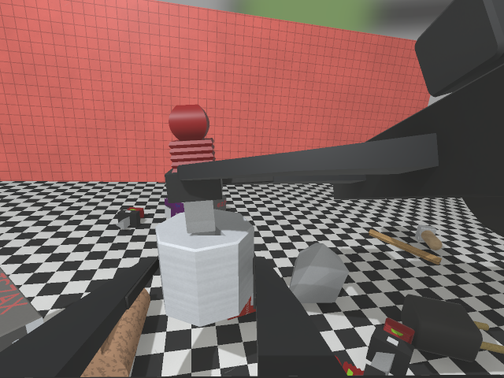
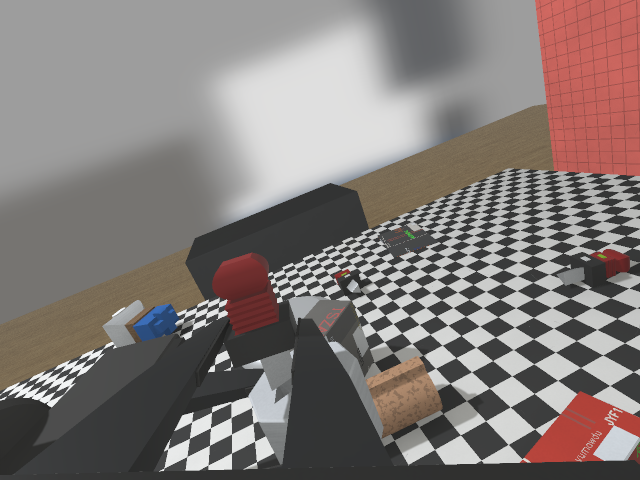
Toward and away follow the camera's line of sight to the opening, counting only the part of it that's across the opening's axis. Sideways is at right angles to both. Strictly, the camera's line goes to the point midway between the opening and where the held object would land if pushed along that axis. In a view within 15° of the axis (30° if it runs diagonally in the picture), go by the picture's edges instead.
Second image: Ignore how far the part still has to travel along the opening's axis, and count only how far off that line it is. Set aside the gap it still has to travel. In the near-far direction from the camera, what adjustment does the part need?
Move it nearer the camera.
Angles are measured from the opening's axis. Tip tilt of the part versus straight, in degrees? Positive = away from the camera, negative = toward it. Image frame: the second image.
-2°
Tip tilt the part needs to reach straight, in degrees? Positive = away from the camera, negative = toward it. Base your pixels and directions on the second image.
+2°
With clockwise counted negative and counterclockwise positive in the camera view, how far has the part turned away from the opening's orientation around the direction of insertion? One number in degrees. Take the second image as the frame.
+6°
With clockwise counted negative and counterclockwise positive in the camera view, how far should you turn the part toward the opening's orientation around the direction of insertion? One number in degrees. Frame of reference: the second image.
-6°
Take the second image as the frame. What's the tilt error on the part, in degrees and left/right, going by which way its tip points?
4° left
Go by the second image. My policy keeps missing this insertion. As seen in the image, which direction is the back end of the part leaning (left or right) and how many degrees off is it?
Right, 4 degrees
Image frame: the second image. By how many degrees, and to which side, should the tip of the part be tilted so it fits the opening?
4° to the right
